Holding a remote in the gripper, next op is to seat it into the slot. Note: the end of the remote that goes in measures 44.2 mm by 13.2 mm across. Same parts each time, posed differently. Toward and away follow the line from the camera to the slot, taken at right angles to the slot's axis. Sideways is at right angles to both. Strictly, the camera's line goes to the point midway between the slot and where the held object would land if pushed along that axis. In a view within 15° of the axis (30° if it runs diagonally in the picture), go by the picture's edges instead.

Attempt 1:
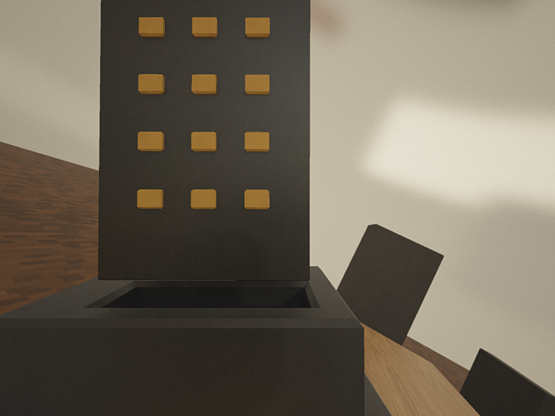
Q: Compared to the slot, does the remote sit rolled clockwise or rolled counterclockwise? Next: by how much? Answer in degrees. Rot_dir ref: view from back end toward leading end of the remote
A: 0°
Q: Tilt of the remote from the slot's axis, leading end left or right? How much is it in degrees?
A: 0°
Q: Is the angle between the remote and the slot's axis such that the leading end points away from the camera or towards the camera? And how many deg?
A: 0°
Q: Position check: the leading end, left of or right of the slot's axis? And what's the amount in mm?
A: left, 0.1 mm
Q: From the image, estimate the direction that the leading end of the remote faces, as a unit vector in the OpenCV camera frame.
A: [0.00, 1.00, -0.01]

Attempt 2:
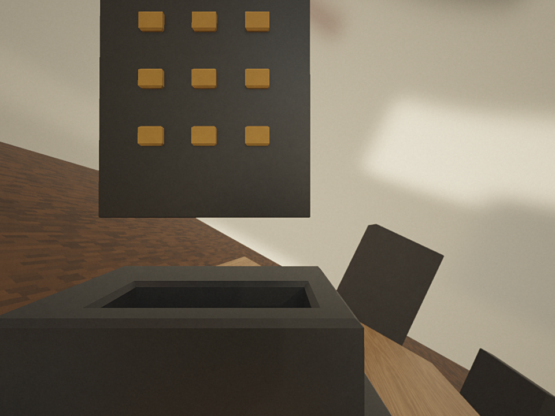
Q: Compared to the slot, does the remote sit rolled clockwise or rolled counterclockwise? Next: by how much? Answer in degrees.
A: 0°
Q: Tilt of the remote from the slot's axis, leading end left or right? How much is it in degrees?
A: 0°
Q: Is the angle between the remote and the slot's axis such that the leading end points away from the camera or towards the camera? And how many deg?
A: 0°
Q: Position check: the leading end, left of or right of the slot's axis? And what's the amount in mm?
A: 0.0 mm
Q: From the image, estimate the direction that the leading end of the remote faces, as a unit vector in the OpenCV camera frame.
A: [0.00, 1.00, -0.01]

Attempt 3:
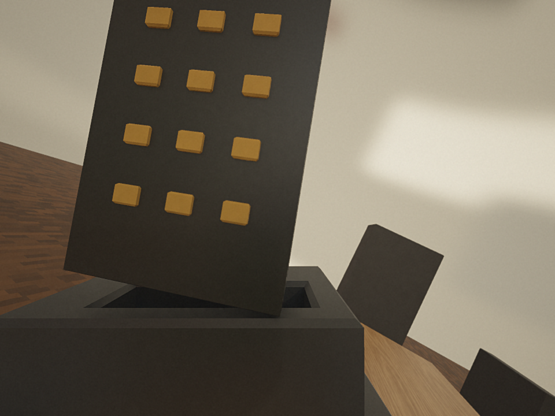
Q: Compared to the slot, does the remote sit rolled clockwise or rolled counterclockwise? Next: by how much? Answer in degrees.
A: clockwise, 6°
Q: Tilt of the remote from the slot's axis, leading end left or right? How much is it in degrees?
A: left, 9°
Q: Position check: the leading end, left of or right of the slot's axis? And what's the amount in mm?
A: left, 6.5 mm
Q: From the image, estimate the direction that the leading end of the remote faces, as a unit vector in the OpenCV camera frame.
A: [-0.16, 0.99, -0.03]

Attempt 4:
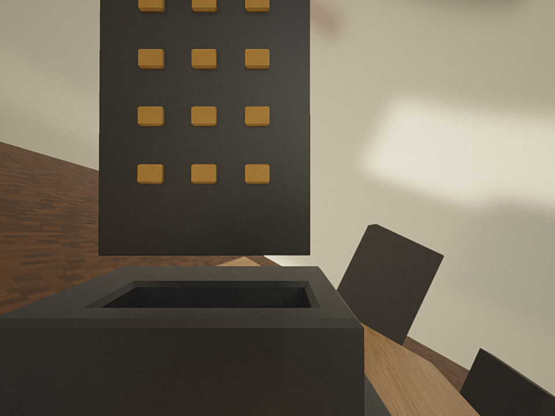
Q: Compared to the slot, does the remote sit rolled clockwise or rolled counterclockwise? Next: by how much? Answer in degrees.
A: 0°
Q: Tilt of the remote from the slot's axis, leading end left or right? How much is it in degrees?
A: 0°
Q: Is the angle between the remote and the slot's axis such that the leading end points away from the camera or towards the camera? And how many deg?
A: 0°
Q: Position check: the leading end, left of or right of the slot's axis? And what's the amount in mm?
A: 0.0 mm
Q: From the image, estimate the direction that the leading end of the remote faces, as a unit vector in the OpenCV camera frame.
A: [0.00, 1.00, -0.01]

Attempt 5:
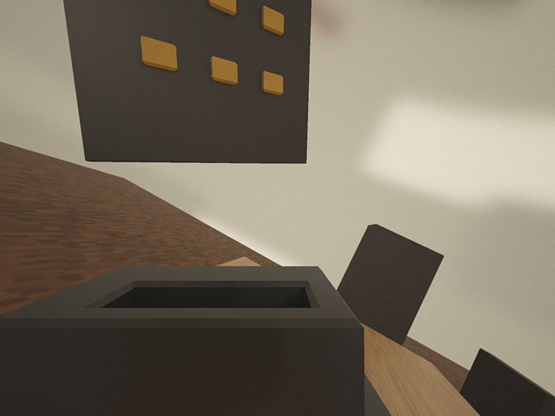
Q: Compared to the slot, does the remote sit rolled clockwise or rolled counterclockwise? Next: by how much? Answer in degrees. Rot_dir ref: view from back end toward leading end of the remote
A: counterclockwise, 35°
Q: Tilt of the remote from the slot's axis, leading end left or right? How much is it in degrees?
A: right, 2°
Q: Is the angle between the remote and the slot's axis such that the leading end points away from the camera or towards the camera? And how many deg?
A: away, 10°
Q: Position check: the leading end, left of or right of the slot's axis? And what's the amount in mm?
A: right, 0.3 mm
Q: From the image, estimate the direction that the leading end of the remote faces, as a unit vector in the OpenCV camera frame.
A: [-0.01, 0.98, 0.17]

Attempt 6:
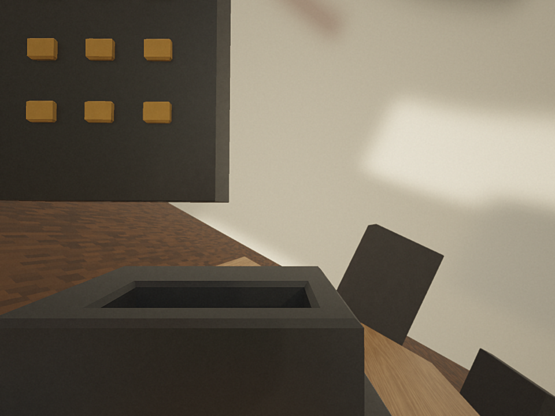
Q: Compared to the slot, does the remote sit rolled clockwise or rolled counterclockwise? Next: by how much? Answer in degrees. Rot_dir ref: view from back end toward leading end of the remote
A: 0°
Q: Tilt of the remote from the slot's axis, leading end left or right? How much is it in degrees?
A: 0°
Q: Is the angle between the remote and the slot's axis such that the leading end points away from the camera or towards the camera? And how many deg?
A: 0°
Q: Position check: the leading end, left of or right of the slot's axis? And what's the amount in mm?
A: left, 18.7 mm
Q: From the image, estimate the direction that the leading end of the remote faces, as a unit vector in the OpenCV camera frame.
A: [-0.01, 1.00, -0.01]

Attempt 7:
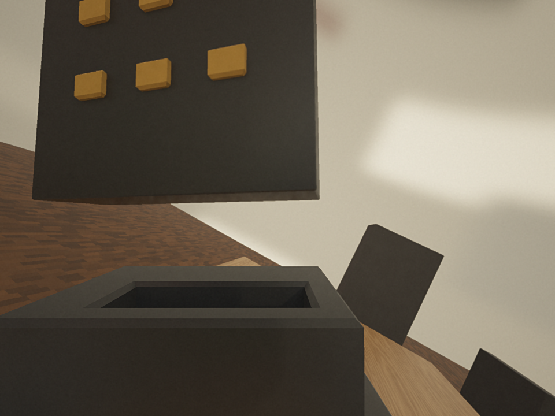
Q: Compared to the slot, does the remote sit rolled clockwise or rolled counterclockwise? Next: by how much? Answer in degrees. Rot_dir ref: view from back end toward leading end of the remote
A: clockwise, 13°
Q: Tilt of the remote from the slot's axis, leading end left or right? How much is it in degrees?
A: left, 1°
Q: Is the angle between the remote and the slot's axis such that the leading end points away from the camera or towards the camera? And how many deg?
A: towards, 3°
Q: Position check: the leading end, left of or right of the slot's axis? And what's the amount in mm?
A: left, 5.8 mm
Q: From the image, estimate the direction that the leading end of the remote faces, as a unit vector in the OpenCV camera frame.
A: [0.00, 1.00, -0.07]

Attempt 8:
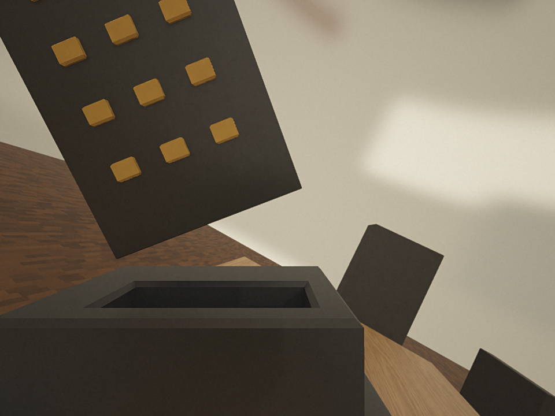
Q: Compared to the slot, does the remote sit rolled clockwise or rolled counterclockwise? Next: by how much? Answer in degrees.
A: 0°
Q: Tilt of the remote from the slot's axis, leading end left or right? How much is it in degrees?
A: right, 23°
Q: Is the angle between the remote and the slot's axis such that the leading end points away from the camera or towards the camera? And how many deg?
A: away, 4°
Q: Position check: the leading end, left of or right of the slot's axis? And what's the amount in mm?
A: right, 0.5 mm
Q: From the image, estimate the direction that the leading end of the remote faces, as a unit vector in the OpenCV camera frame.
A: [0.36, 0.92, 0.15]
